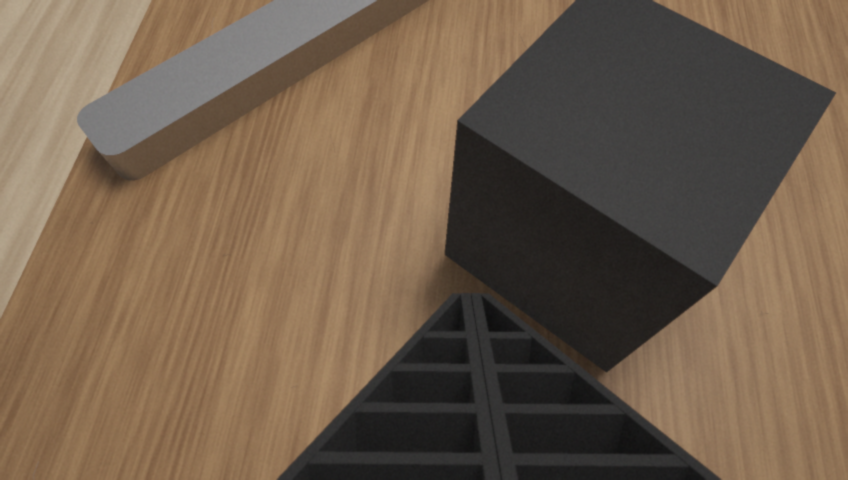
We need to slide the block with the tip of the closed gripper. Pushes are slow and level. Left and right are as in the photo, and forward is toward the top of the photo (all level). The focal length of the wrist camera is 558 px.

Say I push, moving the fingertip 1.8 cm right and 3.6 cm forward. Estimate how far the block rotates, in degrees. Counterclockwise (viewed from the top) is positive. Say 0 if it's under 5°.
-15
